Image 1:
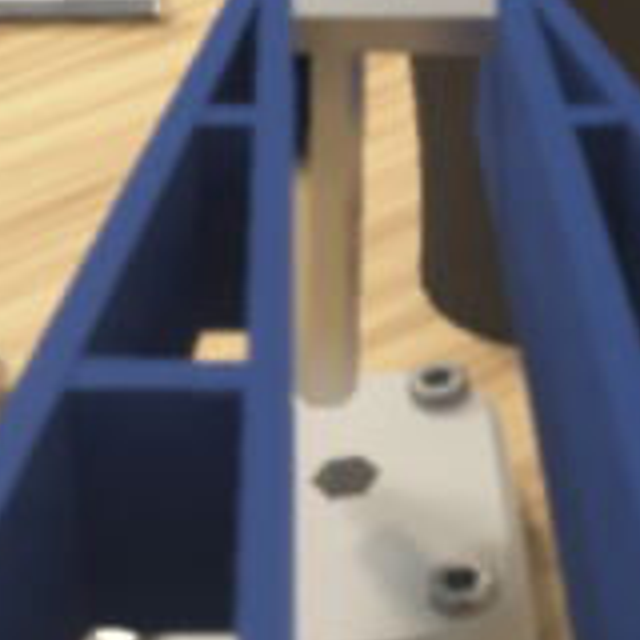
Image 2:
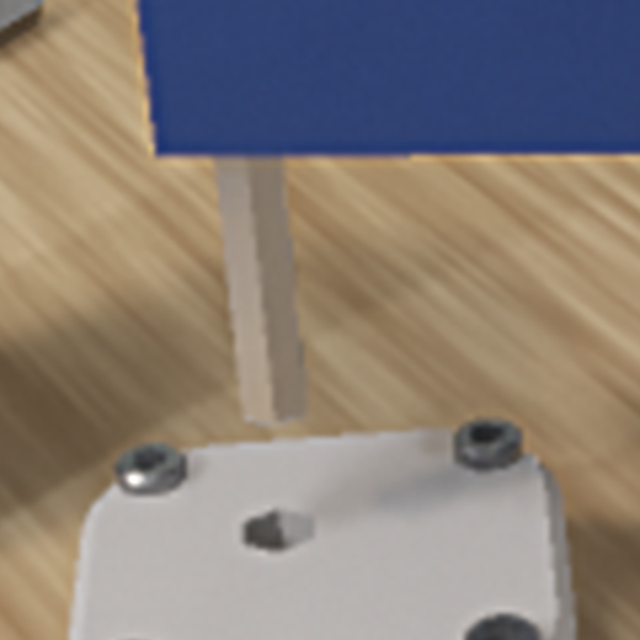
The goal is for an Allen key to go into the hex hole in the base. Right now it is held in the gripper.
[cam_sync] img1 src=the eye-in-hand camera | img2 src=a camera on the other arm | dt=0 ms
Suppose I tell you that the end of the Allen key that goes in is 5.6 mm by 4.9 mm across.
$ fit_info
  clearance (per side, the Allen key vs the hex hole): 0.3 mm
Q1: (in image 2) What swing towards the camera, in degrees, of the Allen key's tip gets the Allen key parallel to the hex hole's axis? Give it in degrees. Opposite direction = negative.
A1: -10

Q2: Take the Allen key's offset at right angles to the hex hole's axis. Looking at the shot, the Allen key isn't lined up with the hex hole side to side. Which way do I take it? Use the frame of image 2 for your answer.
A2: Left

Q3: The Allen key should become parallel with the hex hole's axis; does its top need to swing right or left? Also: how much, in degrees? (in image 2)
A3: Left, 1°

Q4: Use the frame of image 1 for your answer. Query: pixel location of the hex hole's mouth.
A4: [345, 477]

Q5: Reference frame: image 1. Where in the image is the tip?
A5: [325, 392]

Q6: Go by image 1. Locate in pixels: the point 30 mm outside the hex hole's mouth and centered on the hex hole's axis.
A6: [285, 193]

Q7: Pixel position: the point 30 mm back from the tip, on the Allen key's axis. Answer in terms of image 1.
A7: [329, 78]

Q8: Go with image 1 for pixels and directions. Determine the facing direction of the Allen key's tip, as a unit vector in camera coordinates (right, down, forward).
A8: [0.00, 0.92, 0.40]

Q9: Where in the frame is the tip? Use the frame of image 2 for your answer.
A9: [276, 413]

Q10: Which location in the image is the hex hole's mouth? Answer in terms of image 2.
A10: [278, 530]

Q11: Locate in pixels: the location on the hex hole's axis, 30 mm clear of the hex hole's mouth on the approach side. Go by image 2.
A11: [234, 179]

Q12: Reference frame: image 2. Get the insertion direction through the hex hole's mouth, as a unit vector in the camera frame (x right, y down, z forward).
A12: [0.07, 0.78, 0.62]

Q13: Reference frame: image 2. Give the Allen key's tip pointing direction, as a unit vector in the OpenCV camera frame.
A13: [0.08, 0.88, 0.47]

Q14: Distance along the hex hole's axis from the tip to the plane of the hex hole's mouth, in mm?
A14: 10.5 mm

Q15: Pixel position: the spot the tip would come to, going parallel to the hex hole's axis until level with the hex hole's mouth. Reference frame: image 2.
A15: [290, 530]

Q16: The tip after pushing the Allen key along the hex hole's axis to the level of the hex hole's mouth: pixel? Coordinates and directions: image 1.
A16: [344, 484]

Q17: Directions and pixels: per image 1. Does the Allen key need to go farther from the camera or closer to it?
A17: Farther from the camera, by 0.9 mm.

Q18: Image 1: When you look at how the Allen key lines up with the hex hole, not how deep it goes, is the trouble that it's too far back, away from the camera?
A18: No
